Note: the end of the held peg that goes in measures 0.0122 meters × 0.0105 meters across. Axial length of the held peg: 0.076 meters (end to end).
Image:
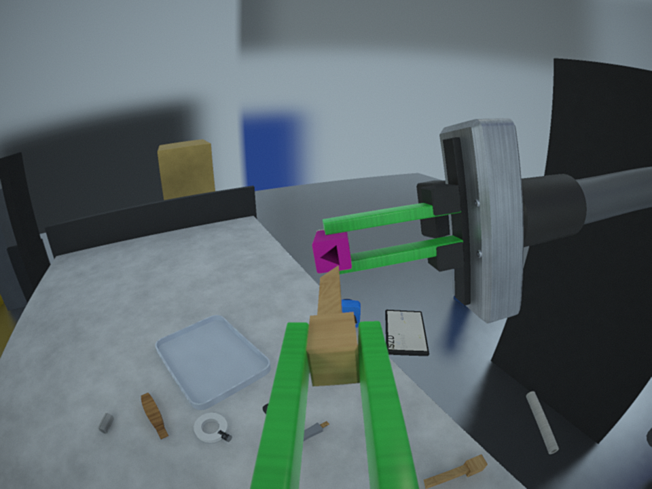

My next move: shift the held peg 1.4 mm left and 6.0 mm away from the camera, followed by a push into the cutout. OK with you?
Not yet. That move goes the wrong way. Tilt the held peg's back end 4° towards the camera, pivoting on its tip. Turn it 3° counterclockwise, as seen from its back end. Shift the held peg 1.4 mm left and 6.0 mm towards the camera. Then push it straight in.
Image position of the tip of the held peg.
x=333, y=276
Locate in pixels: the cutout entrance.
x=332, y=256
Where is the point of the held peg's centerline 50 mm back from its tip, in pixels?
x=333, y=326
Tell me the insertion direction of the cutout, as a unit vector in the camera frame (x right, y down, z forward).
[0.06, -0.25, 0.97]
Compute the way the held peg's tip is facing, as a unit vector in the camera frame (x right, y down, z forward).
[0.03, -0.31, 0.95]
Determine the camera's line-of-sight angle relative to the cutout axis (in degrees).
16°
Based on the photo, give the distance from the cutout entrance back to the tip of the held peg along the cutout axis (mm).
18.2 mm
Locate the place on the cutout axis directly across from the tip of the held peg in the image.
x=331, y=265
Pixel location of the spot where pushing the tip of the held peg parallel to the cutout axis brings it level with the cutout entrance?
x=333, y=265
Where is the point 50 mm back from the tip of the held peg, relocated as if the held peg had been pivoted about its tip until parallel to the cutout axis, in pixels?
x=330, y=319
